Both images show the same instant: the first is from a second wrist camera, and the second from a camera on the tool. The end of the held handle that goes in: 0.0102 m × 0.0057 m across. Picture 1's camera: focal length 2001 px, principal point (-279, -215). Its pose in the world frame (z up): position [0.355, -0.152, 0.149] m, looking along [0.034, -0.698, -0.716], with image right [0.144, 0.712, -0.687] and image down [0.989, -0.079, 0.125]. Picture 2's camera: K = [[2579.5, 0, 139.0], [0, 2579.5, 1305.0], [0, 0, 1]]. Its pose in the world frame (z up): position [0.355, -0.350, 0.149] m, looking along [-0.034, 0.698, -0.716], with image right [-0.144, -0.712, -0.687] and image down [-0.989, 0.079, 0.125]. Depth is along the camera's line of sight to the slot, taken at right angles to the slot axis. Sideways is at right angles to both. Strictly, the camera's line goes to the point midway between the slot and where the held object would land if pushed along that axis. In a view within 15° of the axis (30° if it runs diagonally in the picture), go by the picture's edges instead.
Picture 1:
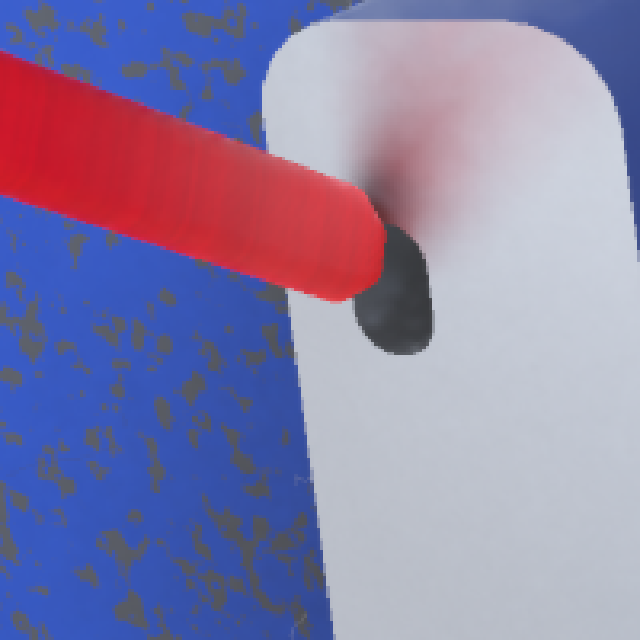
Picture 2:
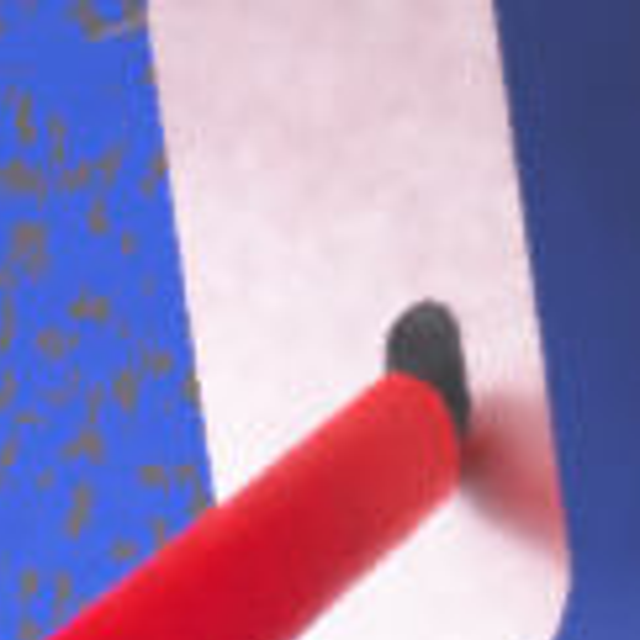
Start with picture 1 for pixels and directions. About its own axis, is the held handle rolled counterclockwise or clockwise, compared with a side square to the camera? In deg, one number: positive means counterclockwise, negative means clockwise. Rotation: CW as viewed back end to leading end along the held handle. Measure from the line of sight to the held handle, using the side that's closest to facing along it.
12
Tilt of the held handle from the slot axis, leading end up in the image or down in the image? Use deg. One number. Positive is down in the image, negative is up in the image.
27
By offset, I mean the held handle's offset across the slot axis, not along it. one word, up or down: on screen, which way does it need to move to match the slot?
down
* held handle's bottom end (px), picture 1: (366, 252)
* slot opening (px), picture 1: (390, 289)
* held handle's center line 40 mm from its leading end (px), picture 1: (61, 144)
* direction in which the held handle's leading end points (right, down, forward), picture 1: [0.76, 0.33, 0.56]
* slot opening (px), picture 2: (426, 383)
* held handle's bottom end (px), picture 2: (429, 426)
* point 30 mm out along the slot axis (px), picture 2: (150, 323)
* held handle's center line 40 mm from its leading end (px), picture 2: (195, 627)
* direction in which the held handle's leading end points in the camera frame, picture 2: [0.45, -0.55, 0.70]
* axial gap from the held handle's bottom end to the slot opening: 1.6 mm
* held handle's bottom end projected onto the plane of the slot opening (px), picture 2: (442, 428)
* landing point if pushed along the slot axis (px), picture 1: (374, 246)
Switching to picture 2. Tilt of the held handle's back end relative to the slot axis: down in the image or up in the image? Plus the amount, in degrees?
down, 21°
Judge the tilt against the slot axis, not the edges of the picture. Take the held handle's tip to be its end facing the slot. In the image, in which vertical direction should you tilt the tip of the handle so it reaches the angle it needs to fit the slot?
Down
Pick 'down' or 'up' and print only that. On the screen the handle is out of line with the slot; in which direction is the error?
down
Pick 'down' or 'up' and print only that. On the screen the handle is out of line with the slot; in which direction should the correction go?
up
